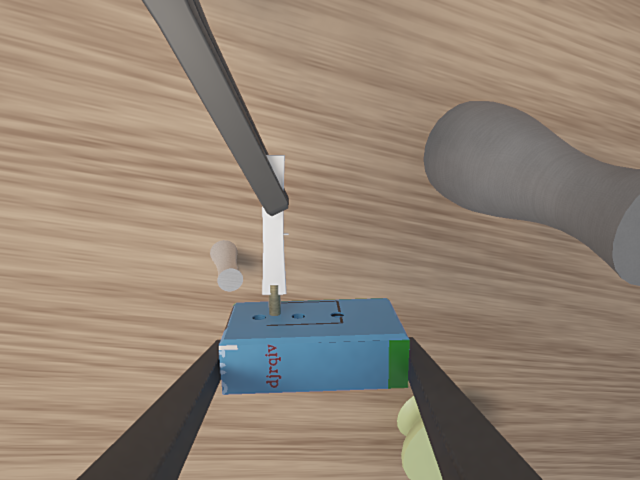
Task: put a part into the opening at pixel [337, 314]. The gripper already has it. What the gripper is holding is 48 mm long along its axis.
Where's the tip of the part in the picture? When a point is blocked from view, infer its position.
[274, 313]
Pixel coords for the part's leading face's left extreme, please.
[268, 313]
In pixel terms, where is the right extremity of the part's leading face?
[280, 313]
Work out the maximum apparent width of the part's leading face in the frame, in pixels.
12 px
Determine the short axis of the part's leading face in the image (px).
5 px
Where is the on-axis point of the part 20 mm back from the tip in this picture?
[273, 251]
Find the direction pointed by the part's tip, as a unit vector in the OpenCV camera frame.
[0.00, 0.96, 0.26]
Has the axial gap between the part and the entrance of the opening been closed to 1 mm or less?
yes
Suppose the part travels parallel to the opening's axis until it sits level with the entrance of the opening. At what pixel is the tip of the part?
[274, 314]
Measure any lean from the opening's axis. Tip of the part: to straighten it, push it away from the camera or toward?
Toward
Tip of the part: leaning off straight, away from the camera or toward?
Away
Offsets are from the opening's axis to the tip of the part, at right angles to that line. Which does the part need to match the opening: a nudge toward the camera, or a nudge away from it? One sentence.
It needs a nudge toward the camera.
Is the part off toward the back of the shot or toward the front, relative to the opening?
Toward the back
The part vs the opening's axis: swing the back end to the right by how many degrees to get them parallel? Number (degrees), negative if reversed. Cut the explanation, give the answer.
-1
